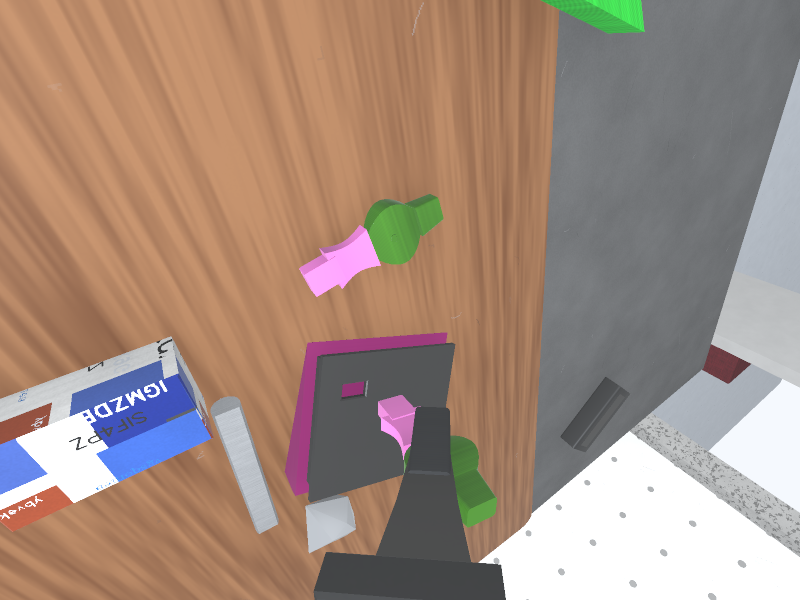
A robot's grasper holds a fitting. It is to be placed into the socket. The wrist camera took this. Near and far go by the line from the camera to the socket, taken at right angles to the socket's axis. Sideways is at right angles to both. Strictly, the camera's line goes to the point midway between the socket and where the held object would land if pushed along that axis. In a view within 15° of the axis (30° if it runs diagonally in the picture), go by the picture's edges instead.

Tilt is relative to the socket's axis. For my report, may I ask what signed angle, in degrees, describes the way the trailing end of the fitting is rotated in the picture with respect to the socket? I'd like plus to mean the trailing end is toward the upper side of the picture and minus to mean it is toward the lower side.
-6°
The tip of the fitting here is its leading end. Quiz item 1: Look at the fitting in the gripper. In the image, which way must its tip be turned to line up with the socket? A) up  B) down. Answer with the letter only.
B
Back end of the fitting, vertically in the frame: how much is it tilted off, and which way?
6°, down
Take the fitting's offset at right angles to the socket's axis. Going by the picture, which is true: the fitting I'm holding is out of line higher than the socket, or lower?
higher
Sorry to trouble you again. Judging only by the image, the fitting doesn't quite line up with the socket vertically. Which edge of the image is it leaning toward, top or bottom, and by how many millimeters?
Top, 5.2 mm
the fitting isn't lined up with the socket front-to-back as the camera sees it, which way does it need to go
forward, toward the camera
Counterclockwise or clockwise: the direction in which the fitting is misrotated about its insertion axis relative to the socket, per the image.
counterclockwise
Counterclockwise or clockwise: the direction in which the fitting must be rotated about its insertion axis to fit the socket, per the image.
clockwise
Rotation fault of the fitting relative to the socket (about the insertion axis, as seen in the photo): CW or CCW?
CCW
